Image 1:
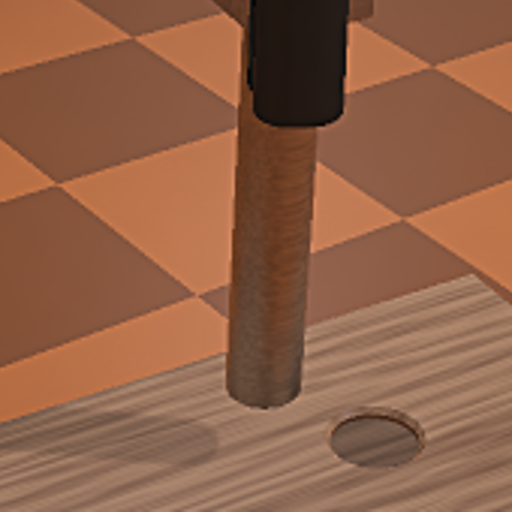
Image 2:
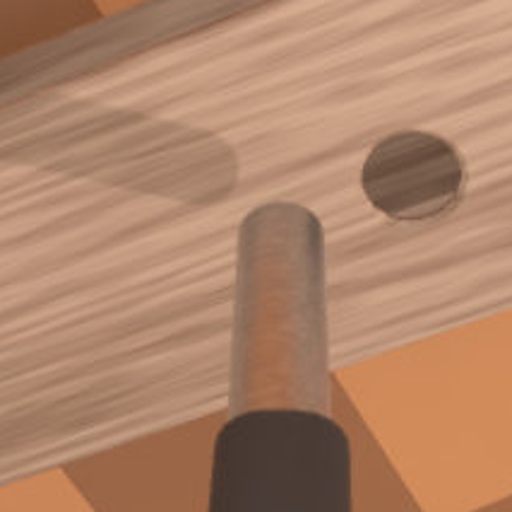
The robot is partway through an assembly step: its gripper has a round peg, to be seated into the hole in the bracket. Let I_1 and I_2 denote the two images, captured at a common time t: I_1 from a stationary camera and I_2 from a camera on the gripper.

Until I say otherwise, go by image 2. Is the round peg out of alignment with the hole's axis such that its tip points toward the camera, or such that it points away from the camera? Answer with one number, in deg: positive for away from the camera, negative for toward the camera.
-4.0
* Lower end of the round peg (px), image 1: (263, 384)
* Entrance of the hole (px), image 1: (375, 436)
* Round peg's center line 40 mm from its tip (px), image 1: (277, 144)
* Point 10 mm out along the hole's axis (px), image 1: (378, 378)
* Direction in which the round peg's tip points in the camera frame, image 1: [-0.07, 0.92, 0.38]
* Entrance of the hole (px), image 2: (411, 179)
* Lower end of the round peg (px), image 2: (281, 238)
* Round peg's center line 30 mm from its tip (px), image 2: (279, 399)
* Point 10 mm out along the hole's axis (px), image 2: (417, 217)
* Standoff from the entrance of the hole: 0.0116 m
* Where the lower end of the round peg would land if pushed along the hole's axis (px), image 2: (281, 192)
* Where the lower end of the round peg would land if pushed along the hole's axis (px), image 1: (260, 452)

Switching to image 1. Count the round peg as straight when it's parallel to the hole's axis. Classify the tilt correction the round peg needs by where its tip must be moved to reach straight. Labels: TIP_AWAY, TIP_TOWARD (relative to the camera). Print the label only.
TIP_TOWARD

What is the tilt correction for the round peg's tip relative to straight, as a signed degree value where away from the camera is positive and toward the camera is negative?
-4.0°

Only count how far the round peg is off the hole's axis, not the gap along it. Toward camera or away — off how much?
5.1 mm toward the camera.

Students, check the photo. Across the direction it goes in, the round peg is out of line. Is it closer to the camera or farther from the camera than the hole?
Closer
